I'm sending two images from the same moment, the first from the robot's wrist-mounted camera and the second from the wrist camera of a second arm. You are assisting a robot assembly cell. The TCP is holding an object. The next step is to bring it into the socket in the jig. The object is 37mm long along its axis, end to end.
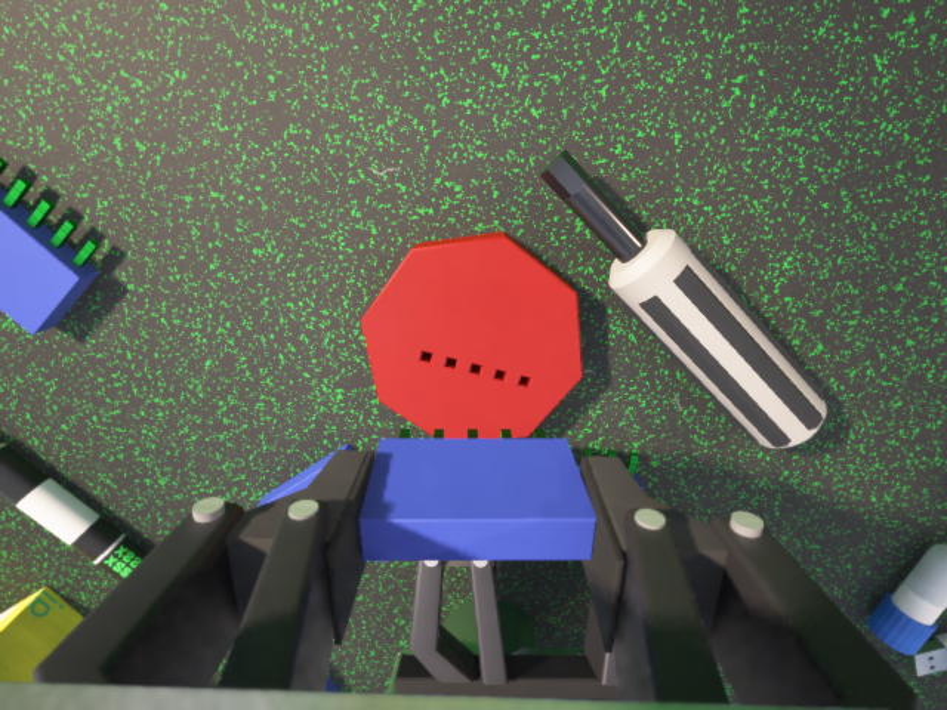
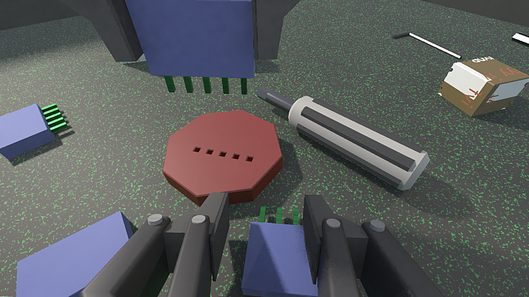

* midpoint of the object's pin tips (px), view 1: (472, 433)
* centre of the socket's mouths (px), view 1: (476, 370)
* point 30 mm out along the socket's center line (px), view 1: (473, 413)
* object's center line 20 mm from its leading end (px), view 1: (475, 482)
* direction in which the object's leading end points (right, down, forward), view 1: [-0.03, -0.36, 0.93]
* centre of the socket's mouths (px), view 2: (222, 153)
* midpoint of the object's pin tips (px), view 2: (208, 91)
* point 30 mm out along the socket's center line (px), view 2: (212, 111)
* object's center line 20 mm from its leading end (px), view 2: (200, 47)
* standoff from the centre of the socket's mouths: 40.8 mm
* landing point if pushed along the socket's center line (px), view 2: (222, 153)
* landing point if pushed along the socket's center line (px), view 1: (475, 369)
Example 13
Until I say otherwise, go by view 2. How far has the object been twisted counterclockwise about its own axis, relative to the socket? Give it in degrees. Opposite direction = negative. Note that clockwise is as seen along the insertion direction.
13.5
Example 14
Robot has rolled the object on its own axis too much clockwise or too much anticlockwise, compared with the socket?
anticlockwise
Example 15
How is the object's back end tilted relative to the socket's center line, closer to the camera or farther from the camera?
closer
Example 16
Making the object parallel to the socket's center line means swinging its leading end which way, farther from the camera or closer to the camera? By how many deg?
1.5° closer
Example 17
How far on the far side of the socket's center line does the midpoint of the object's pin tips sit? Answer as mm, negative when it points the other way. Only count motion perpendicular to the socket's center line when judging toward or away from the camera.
0.1
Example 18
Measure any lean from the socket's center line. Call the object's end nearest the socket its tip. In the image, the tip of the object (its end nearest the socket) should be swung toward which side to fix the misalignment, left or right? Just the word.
right
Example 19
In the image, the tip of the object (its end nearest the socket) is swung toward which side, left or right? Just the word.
left
